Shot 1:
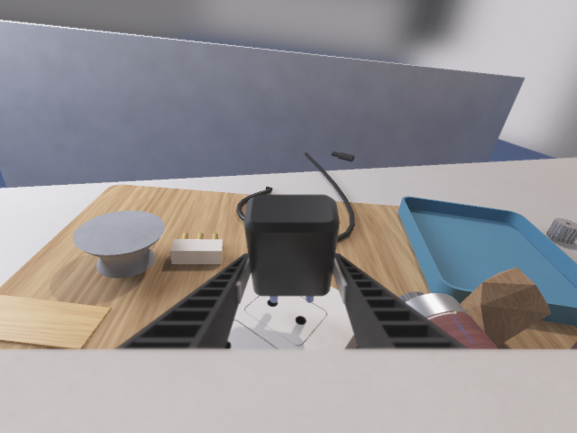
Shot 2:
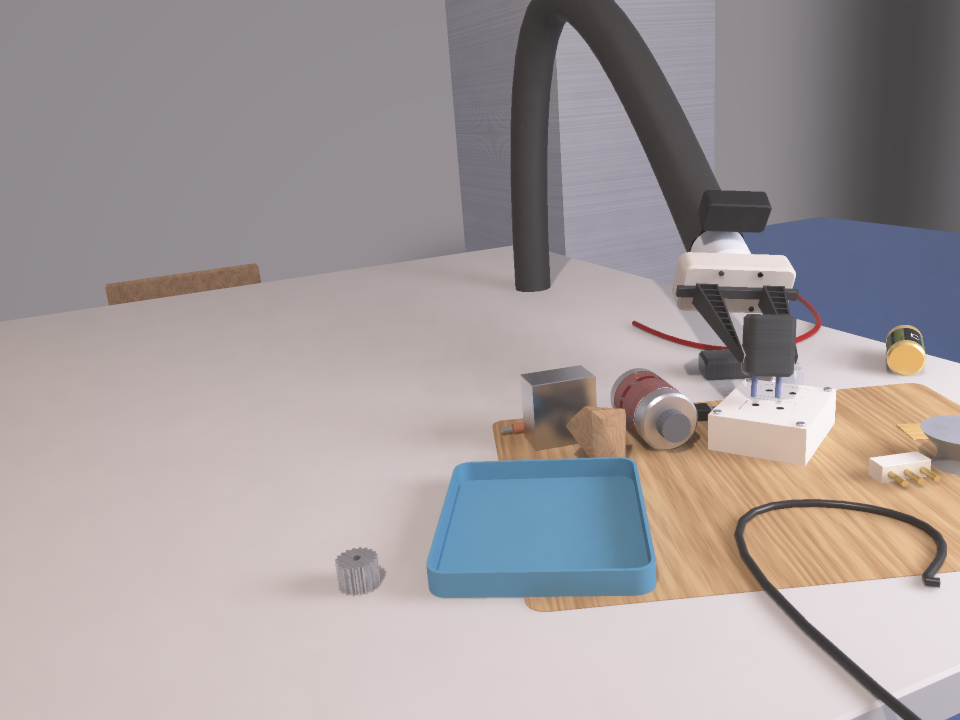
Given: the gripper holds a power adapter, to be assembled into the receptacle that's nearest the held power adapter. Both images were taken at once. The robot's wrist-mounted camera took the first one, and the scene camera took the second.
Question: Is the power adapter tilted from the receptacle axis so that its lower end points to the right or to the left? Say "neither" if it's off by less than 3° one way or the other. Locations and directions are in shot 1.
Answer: right

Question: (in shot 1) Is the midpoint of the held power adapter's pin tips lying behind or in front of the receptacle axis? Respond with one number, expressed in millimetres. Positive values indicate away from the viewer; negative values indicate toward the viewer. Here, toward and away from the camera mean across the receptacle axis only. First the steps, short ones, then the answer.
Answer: Shot 1: lower end at (291, 299), receptacle at (286, 311)
Shot 2: lower end at (765, 397), receptacle at (767, 406)
Let g be the gap along the axis, d the offset away from shot 1's camera, and s the offset to the right in shot 1
s ≈ 2.0 mm
In shot 1 it looks 6.2 mm out along the axis: 0.69 g + 0.72 d - 0.01 s = 6.2
In shot 2 it looks 6.9 mm out along the axis: 0.94 g - 0.34 d - 0.08 s = 6.9
Solving: g = 7.9 mm, d = 1.1 mm
So: 1.1

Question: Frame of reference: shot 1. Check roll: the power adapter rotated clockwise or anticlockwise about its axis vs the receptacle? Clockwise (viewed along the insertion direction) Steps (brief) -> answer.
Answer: Across its lower end, its midline runs from (270, 299) to (313, 299)
Matched to the receptacle, that would run from (274, 289) to (309, 311)
So it's rolled about 36° anticlockwise
So: anticlockwise

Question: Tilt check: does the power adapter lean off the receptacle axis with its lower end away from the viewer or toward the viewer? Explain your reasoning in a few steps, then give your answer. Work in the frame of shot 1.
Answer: If it were straight, the power adapter would be seen about 46° from end-on
It's seen about 32° from end-on
Its rear end leans 46 - 32 = 14° toward the viewer, so its lower end points away from the viewer
So: away

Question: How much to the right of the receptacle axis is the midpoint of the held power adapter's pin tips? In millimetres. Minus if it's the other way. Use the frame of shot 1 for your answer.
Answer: 2.0

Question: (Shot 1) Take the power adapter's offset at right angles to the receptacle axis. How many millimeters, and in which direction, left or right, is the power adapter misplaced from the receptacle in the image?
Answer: 2.0 mm, right

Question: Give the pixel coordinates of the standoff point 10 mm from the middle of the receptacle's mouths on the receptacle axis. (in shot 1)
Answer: (288, 297)

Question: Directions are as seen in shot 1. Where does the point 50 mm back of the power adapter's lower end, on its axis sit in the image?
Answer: (291, 234)

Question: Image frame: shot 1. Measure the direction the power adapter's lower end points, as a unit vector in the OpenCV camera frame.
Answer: [0.00, 0.73, 0.68]

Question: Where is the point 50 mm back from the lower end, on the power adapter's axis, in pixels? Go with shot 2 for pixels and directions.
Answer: (769, 334)

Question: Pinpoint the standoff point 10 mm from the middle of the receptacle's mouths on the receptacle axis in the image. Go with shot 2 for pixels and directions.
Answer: (767, 394)

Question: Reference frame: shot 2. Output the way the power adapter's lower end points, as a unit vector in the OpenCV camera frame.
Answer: [-0.03, 1.00, 0.07]

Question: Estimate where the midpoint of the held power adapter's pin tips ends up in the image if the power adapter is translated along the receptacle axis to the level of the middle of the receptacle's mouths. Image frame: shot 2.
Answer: (765, 407)

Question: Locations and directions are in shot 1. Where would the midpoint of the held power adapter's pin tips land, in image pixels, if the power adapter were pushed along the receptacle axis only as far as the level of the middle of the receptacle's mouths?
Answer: (290, 310)
